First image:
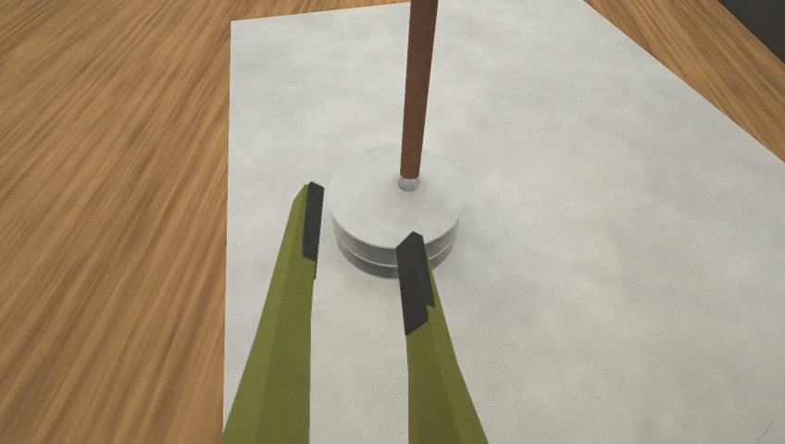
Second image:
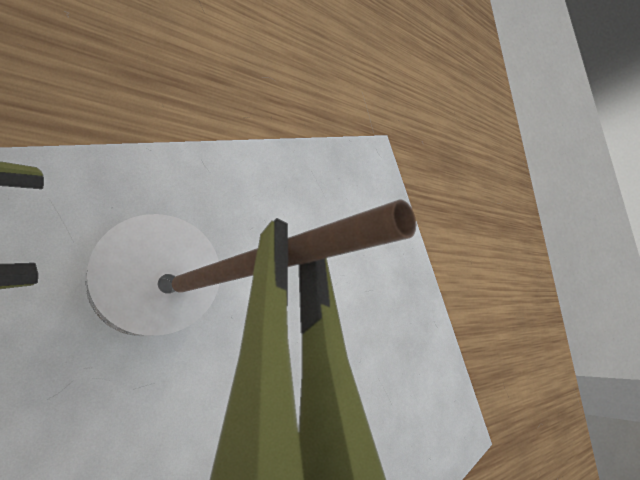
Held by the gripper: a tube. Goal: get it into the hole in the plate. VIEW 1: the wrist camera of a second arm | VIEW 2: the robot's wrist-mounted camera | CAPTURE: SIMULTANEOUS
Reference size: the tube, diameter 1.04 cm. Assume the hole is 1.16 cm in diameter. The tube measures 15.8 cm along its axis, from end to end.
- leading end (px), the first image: [409, 173]
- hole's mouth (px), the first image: [408, 183]
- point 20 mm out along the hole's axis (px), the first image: [410, 155]
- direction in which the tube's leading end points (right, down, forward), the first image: [-0.04, 0.70, 0.72]
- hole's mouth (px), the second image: [168, 283]
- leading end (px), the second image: [180, 283]
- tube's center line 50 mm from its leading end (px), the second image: [218, 272]
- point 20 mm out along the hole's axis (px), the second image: [176, 278]
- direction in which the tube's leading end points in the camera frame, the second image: [-0.66, 0.20, 0.73]
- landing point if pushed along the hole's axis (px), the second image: [180, 284]
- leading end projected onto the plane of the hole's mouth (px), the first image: [409, 174]
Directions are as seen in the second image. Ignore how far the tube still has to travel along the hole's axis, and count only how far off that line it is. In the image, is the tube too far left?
No
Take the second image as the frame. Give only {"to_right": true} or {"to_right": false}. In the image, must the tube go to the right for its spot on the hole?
{"to_right": false}
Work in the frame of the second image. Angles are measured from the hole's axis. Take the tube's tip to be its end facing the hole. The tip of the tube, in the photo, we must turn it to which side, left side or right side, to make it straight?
right
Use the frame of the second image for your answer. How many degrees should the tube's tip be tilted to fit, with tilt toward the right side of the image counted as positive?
7°
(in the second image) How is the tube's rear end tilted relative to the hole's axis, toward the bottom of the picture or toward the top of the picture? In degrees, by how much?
down, 1 degree
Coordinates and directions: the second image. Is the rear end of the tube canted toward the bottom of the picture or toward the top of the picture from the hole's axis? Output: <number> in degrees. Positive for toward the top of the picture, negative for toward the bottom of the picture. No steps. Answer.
-1
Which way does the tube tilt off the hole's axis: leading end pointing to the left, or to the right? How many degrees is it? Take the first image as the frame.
left, 1 degree
